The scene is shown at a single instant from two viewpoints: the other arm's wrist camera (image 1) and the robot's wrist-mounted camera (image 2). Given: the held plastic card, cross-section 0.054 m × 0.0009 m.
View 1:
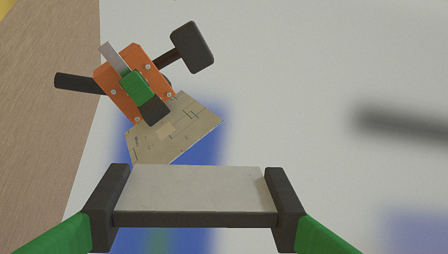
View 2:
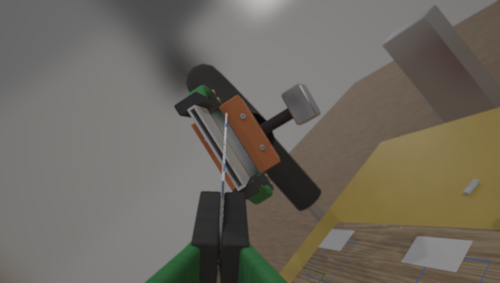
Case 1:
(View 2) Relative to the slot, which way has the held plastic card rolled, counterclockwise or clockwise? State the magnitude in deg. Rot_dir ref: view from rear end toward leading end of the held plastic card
clockwise, 36°
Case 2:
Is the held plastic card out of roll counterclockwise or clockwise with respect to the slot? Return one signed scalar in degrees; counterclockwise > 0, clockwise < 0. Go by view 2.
-36
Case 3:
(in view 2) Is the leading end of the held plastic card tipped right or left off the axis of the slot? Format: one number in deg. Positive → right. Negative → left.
-7
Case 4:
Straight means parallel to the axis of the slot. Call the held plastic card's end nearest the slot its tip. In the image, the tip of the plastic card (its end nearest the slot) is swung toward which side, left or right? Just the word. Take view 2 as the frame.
left
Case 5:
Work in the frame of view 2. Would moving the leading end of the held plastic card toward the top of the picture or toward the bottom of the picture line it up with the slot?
up
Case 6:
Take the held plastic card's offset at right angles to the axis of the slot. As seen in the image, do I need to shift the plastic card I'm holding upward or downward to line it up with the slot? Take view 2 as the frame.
upward
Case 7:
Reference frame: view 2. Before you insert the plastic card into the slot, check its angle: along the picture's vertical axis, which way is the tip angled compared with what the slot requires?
Up
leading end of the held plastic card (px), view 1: (182,153)
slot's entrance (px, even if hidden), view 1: (198,170)
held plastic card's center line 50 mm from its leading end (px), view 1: (162,125)
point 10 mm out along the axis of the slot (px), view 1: (198,161)
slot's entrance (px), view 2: (216,147)
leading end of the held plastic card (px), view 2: (224,158)
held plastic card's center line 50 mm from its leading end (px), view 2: (222,201)
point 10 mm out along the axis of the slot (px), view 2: (213,148)
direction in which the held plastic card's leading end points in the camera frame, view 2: [-0.05, -0.32, 0.95]
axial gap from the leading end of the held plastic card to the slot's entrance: 12.7 mm
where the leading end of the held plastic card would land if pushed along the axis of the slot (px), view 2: (227,156)
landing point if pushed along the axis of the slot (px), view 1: (180,164)
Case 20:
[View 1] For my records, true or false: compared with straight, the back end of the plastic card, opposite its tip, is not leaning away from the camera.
False
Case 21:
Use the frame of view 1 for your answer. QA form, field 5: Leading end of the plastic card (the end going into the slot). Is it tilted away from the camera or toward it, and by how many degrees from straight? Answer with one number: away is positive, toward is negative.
-4°
